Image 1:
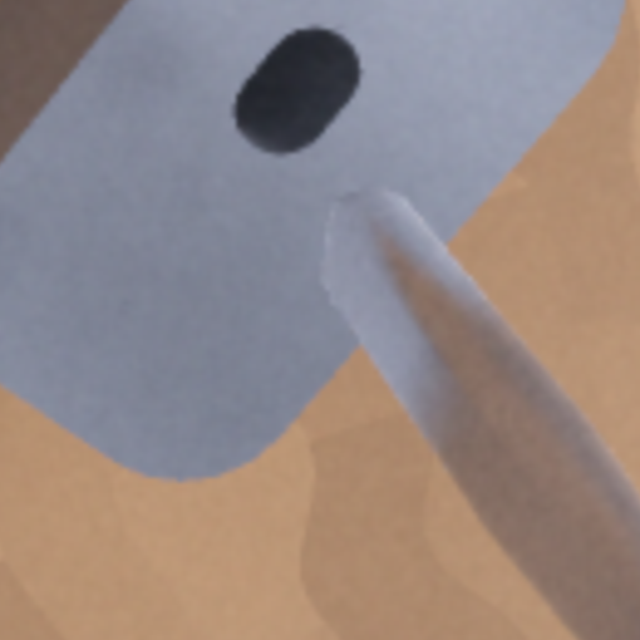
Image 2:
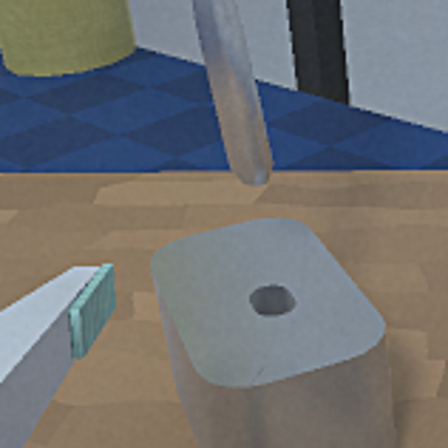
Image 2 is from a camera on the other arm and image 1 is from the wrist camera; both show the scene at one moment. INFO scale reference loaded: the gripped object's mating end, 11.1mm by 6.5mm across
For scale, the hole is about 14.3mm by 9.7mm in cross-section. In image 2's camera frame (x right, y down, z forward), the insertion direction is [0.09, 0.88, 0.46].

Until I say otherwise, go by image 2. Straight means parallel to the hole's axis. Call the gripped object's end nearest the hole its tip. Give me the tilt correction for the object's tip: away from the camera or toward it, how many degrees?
Away from the camera, 3°
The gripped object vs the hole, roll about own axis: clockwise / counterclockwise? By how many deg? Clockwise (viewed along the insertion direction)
30° counterclockwise
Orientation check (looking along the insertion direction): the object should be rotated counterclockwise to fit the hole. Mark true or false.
False
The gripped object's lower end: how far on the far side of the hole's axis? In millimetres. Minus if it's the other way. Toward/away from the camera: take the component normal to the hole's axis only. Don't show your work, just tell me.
5
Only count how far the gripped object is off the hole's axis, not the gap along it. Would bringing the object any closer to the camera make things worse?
No
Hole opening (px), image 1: [297, 91]
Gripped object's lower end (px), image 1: [351, 226]
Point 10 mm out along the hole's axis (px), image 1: [330, 123]
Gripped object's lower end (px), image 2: [255, 181]
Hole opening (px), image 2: [272, 300]
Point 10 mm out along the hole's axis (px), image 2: [266, 262]
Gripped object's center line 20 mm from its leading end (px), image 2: [235, 96]
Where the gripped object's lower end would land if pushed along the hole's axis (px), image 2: [271, 289]
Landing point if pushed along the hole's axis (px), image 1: [255, 122]
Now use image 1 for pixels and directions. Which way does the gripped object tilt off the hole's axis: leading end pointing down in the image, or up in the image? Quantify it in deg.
5° up
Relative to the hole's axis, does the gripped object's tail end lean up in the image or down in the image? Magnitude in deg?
5° down
